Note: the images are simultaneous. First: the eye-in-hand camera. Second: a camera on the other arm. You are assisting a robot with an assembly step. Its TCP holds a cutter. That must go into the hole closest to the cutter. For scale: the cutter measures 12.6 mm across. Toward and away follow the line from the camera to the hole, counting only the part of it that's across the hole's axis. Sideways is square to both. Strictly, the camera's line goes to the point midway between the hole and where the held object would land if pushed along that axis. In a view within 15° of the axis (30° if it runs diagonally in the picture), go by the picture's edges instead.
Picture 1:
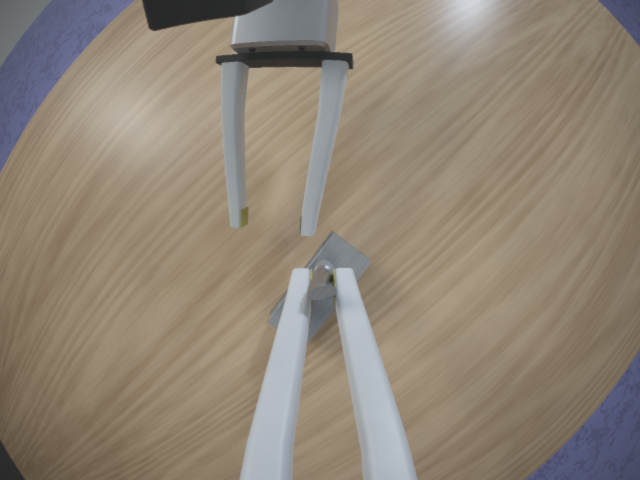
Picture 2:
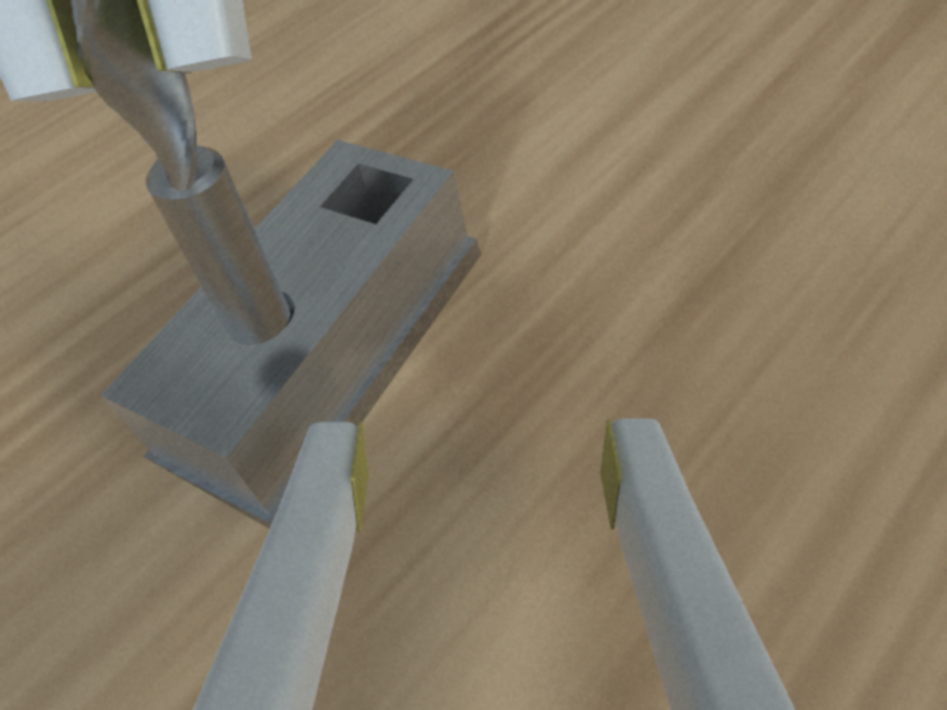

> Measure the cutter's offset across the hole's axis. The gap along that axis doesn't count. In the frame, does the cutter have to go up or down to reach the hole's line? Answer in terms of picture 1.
It has to go down in the frame.
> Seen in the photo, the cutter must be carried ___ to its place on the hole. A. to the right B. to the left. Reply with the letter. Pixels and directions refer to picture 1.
A
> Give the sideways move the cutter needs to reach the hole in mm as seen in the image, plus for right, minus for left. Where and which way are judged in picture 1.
+2.2 mm
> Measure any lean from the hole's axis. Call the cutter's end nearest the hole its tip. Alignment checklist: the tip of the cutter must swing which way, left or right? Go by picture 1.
left
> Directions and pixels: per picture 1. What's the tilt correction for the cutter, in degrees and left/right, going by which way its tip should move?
2° left
